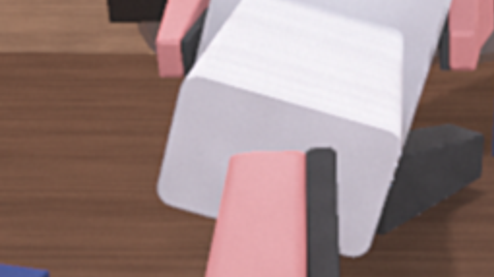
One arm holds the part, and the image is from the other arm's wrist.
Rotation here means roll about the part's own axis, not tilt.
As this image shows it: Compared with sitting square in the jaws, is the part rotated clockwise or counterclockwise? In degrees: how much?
clockwise, 18 degrees
